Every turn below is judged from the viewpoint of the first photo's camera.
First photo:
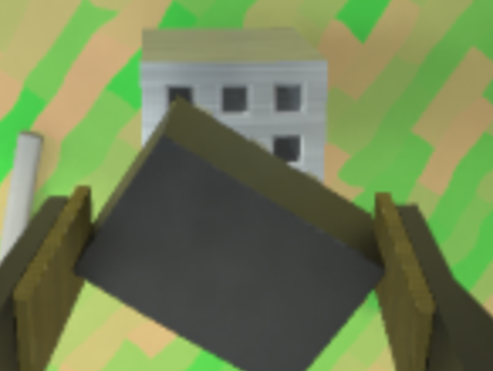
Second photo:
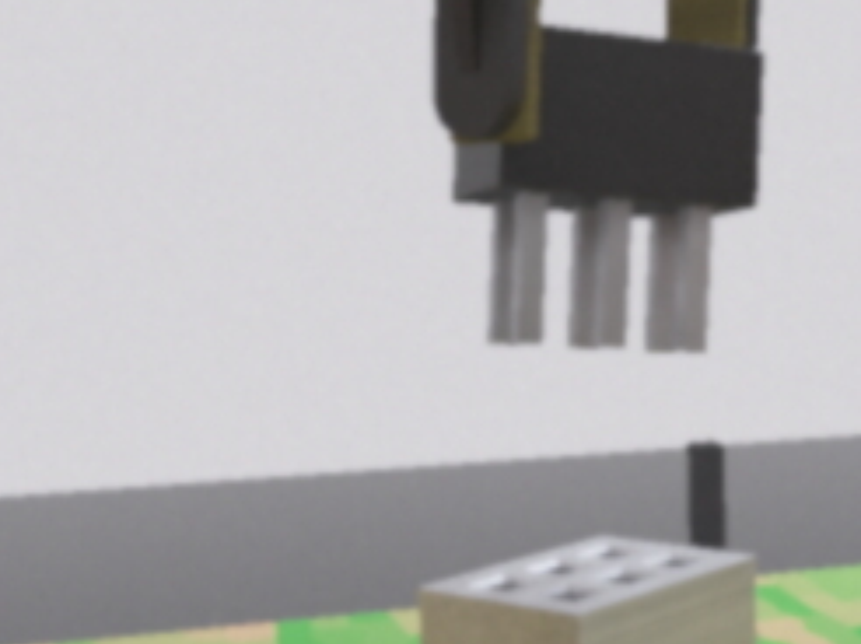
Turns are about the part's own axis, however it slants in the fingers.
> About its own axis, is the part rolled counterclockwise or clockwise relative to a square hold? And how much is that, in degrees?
32 degrees clockwise
